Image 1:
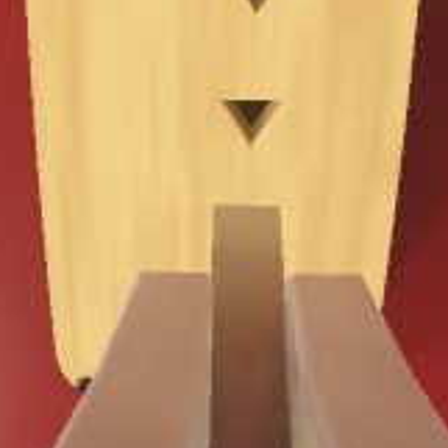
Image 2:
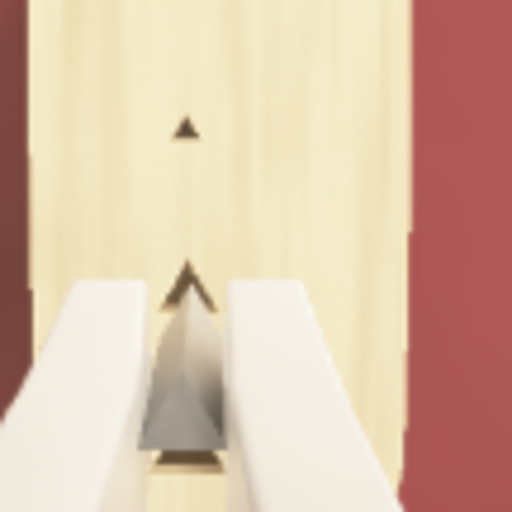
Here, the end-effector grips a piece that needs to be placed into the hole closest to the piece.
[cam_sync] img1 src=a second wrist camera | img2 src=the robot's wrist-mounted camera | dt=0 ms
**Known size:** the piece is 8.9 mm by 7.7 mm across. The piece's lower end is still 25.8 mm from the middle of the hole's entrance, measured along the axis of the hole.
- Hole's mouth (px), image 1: (252, 116)
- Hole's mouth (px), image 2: (186, 295)
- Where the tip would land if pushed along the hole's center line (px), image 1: (244, 122)
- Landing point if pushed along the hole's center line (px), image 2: (194, 288)
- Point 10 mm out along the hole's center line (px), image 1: (253, 151)
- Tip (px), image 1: (246, 220)
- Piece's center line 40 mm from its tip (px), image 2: (184, 399)
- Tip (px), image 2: (191, 321)
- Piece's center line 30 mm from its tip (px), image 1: (248, 377)
